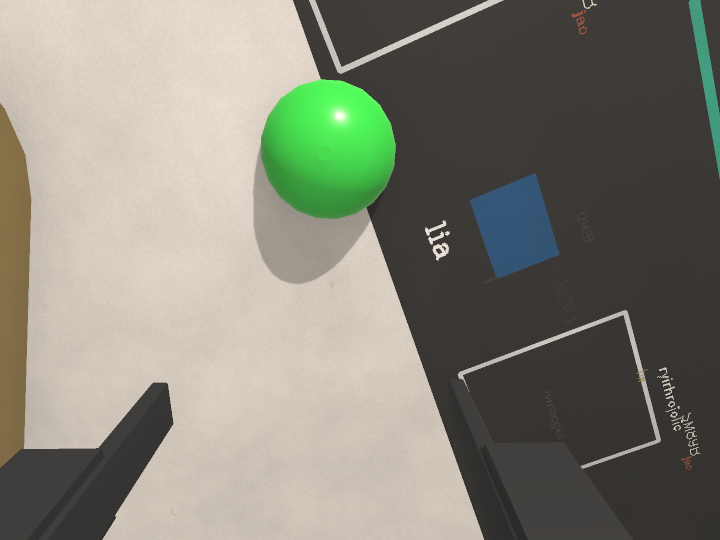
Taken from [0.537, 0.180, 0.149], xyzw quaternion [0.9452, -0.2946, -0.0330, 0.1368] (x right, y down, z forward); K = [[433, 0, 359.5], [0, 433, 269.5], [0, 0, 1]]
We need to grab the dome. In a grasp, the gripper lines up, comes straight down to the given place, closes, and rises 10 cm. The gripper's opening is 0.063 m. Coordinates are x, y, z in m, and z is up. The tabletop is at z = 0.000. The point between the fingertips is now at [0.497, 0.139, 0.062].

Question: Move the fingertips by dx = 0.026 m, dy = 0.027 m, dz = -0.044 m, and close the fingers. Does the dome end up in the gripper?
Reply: No.
